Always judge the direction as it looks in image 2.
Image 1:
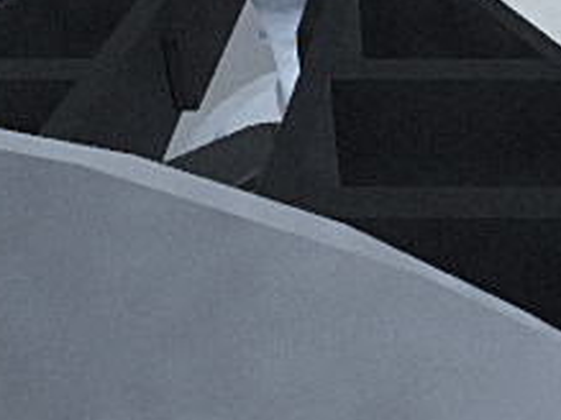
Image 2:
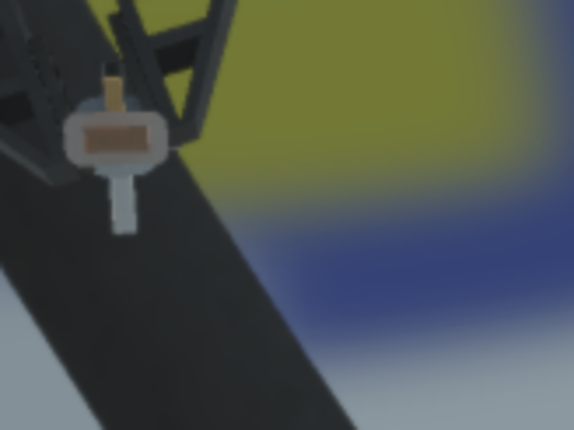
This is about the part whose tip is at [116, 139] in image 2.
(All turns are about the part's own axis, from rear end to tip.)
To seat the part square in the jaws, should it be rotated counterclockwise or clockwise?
Counterclockwise
